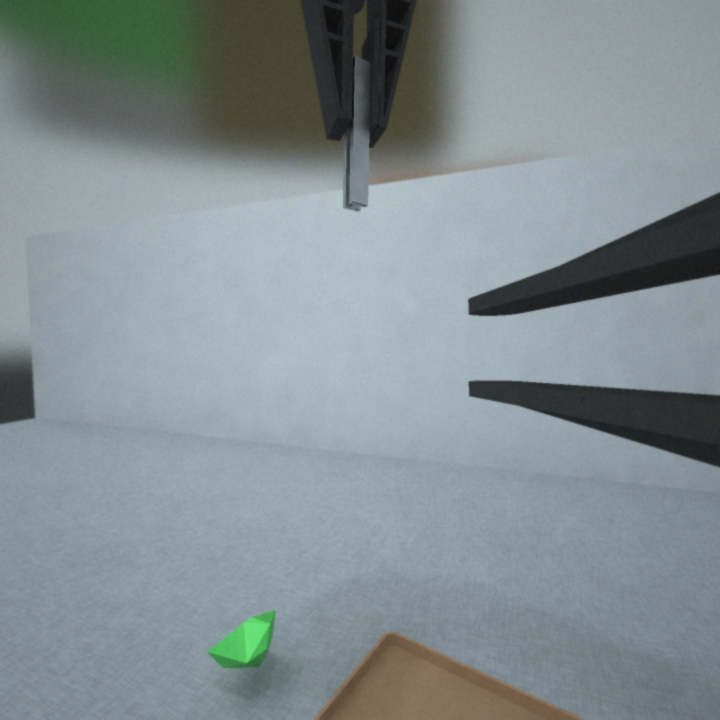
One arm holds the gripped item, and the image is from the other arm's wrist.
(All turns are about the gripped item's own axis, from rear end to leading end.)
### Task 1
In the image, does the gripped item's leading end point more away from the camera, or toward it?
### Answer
toward
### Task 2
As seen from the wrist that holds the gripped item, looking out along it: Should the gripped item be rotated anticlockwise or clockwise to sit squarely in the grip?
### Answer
clockwise
